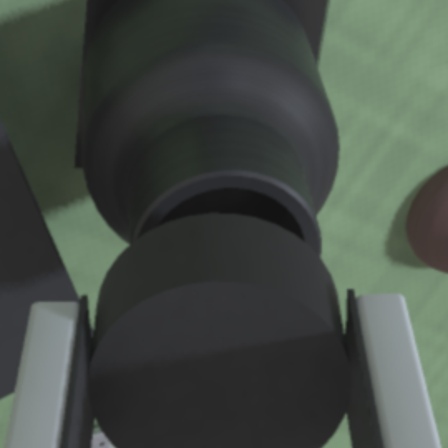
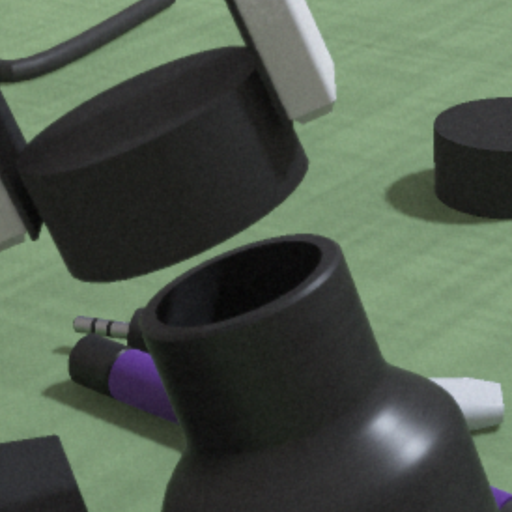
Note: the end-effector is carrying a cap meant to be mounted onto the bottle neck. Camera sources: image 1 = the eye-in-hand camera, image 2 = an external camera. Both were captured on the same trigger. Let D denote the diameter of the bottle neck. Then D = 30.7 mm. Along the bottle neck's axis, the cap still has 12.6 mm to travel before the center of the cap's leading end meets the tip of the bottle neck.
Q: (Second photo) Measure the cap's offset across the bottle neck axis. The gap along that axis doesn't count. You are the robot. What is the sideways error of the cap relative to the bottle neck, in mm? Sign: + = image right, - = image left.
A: -3 mm
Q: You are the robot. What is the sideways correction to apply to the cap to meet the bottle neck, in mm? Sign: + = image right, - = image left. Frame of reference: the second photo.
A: +3 mm
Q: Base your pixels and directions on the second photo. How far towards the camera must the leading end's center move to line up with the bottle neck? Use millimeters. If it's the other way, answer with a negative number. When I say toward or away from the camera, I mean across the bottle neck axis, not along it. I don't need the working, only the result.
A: -2
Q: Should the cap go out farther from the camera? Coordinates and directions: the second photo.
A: Yes
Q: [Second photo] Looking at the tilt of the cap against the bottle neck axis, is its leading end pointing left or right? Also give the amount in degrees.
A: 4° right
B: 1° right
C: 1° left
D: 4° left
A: A
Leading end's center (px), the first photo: (217, 315)
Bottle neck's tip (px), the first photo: (227, 255)
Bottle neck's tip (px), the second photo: (238, 282)
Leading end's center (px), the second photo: (189, 214)
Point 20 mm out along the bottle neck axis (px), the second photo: (188, 157)
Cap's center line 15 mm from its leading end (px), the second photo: (143, 120)
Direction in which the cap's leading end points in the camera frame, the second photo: [0.39, 0.87, 0.31]
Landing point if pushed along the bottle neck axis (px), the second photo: (221, 294)
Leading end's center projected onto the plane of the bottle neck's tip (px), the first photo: (211, 266)
